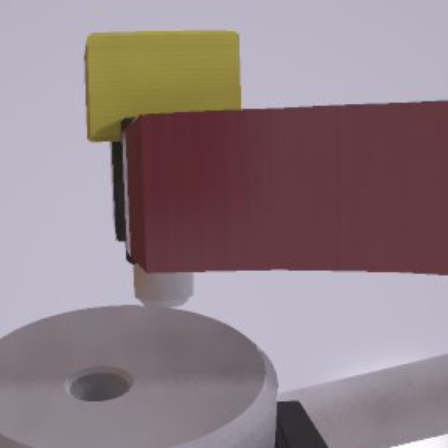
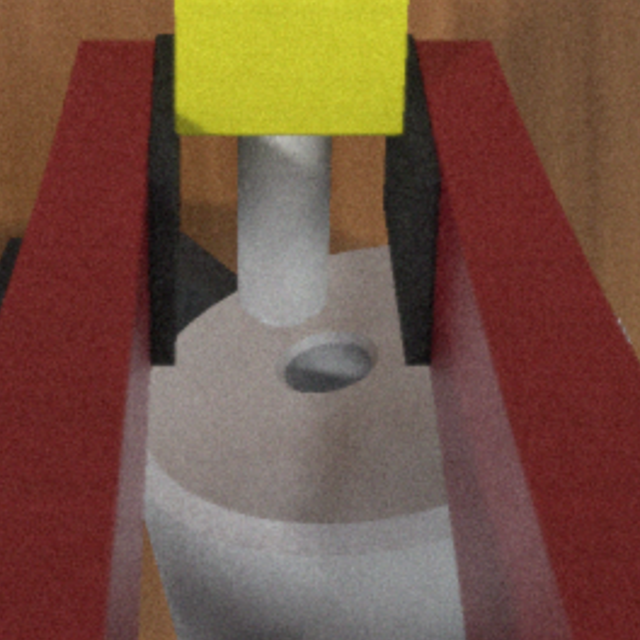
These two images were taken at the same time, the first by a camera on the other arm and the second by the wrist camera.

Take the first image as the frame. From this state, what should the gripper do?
Swing the held peg's back end 12° toward the viewer, pivoting on its tip. Shift the held peg 9.1 mm to the left and 1.4 mm away from the viewer. Then guide it straight in.
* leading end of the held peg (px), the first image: (164, 303)
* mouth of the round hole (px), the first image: (98, 382)
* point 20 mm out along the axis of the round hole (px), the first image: (87, 240)
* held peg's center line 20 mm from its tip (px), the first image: (158, 141)
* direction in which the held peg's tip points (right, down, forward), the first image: [0.03, 0.96, 0.26]
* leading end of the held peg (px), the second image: (282, 309)
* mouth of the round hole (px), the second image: (326, 361)
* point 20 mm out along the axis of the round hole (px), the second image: (284, 166)
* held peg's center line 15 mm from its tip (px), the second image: (284, 148)
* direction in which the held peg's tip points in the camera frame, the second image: [0.00, 0.89, 0.45]
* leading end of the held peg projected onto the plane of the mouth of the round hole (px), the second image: (308, 424)
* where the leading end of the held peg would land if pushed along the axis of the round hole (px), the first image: (167, 384)
